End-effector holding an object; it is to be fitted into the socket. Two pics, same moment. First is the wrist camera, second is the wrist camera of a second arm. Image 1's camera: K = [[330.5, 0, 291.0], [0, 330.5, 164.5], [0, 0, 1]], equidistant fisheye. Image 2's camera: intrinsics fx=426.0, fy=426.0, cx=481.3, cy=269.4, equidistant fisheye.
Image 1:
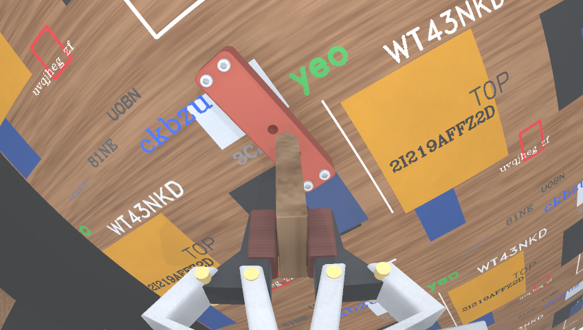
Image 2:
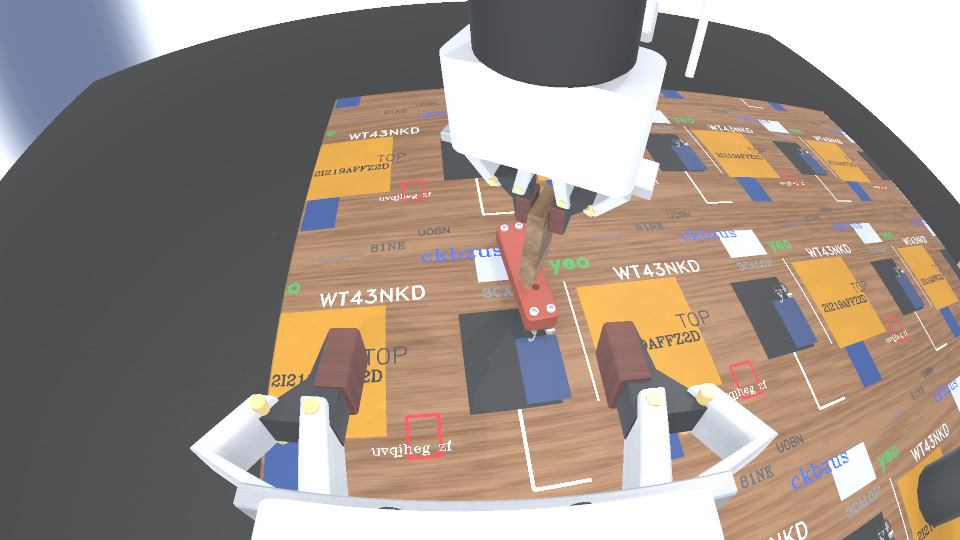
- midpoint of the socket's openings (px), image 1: [284, 142]
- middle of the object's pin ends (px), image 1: [286, 151]
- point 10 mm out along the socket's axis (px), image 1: [284, 152]
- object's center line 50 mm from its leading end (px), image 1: [290, 218]
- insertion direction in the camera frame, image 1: [-0.03, -0.54, 0.84]
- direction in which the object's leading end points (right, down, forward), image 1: [-0.04, -0.53, 0.85]
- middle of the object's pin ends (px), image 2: [531, 277]
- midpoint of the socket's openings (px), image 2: [531, 276]
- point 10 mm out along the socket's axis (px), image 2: [533, 266]
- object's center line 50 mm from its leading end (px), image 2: [541, 222]
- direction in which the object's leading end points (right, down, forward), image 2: [-0.03, 0.65, 0.76]
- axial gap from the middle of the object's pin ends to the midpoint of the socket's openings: 0.0035 m
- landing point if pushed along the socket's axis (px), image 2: [531, 280]
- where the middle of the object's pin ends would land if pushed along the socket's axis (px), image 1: [286, 148]
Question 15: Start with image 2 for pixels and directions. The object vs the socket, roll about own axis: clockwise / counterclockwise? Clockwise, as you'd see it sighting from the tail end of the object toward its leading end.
clockwise
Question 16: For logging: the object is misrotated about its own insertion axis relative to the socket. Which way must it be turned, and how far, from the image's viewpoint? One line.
counterclockwise 38 degrees
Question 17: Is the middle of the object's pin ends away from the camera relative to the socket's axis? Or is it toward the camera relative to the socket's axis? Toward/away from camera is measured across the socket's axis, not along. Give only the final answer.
toward
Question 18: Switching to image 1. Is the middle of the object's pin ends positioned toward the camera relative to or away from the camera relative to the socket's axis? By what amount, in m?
away, 0.0035 m
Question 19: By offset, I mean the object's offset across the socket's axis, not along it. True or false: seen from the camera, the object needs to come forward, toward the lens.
True
